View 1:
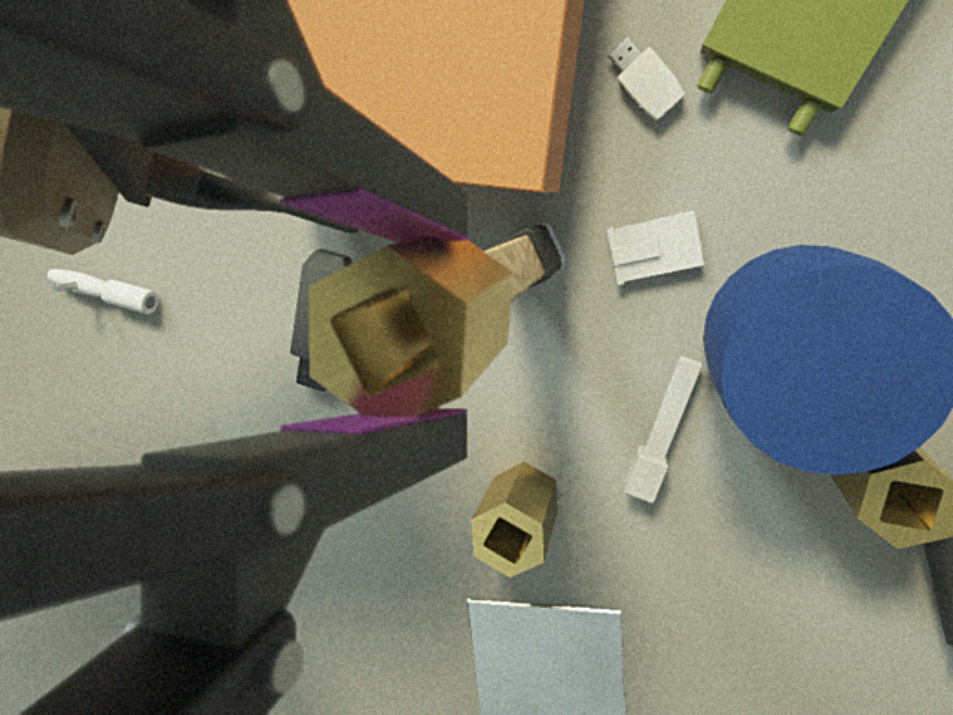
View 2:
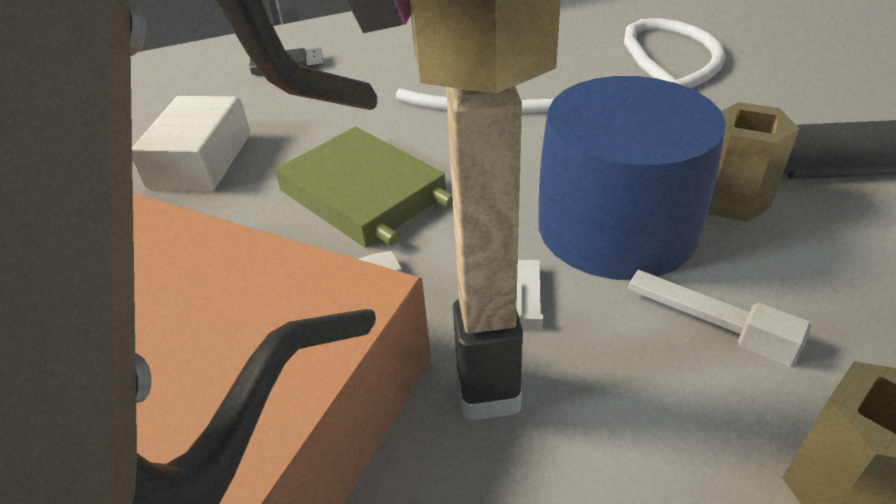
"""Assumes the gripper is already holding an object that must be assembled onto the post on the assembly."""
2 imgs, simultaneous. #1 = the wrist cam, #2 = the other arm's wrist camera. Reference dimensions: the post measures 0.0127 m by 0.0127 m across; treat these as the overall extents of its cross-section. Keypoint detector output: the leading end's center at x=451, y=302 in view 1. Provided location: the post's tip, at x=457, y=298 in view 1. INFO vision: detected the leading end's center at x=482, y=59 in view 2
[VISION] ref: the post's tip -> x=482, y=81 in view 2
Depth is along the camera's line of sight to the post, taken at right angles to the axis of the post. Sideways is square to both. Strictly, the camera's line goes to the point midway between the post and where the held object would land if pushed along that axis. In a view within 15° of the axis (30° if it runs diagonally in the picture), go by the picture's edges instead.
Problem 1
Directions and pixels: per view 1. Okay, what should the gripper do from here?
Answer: It's lined up and straight, so push it straight on.
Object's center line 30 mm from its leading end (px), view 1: x=395, y=335
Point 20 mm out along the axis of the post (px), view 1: x=424, y=317
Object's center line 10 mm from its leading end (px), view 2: x=481, y=4
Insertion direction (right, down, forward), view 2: [0.05, 0.74, 0.67]
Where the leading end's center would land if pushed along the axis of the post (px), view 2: x=482, y=81
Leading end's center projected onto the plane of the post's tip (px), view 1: x=457, y=298

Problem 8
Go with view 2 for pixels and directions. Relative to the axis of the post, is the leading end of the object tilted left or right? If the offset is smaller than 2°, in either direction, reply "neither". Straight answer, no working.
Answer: neither
